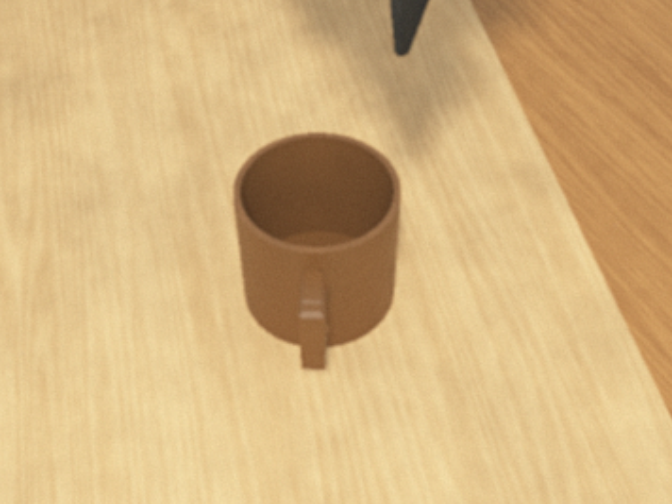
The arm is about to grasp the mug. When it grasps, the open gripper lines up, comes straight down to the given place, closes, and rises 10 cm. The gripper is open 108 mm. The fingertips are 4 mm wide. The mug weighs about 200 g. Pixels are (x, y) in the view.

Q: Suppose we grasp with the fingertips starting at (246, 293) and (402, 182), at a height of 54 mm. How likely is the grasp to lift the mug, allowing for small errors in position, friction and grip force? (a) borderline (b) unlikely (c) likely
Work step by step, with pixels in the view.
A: Way in: clear.
The fingers overlap it by 22 mm from their tips.
Width at the pads: 80 mm
Once gripped, the pads press on it about 10° from head-on.
Weight: about 200 g
Center of mass: (318, 258), 7 mm horizontally from the middle of where it's gripped
The pads can hold that.
Answer: c
